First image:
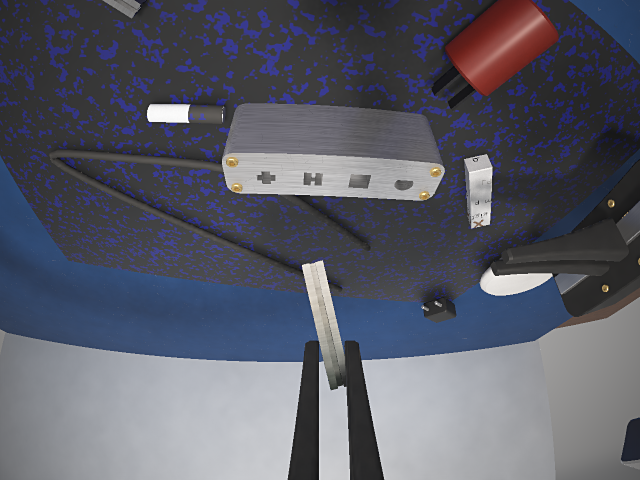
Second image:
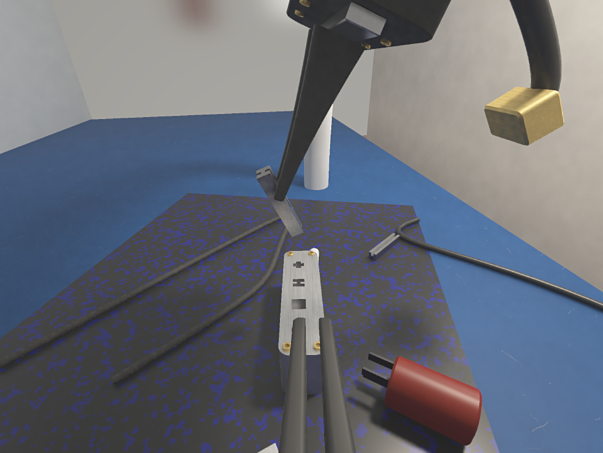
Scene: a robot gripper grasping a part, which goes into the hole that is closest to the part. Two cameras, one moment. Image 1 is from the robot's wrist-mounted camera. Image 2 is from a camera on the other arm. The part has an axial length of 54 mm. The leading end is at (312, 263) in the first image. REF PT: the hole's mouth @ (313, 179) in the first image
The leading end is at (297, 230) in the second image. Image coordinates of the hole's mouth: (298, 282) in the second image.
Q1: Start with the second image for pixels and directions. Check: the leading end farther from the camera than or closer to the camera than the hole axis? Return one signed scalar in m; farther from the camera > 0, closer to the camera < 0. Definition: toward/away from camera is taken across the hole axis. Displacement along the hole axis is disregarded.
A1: 0.000

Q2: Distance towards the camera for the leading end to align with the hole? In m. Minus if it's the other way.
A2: 0.000

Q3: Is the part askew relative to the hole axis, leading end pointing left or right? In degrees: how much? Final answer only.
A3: Right, 21°

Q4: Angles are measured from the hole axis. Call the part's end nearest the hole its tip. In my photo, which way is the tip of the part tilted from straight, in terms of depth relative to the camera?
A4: Away from the camera

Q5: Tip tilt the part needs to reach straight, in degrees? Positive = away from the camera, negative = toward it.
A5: -15°
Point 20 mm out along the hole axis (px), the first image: (312, 211)
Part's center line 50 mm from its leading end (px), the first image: (337, 376)
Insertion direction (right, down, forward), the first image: [-0.01, -0.85, 0.52]
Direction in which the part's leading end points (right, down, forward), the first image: [-0.22, -0.96, 0.15]
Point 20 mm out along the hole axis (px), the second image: (298, 262)
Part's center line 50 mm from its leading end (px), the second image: (265, 177)
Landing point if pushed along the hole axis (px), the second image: (298, 282)
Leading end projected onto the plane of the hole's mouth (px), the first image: (312, 179)

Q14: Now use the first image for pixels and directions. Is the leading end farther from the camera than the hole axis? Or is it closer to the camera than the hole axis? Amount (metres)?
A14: 0.000 m
